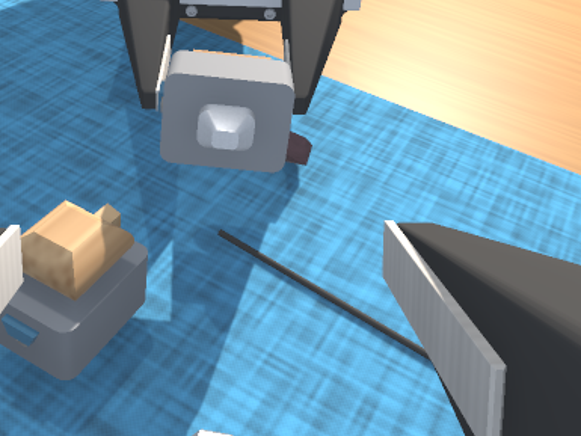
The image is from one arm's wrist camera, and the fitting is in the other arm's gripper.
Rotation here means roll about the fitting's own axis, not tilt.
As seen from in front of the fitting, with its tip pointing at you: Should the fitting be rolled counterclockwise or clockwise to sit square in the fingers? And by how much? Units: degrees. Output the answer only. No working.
Counterclockwise, 4°
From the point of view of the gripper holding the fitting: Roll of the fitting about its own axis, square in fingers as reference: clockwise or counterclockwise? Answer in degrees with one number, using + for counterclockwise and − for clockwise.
4
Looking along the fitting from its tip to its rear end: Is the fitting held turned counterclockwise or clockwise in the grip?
Clockwise
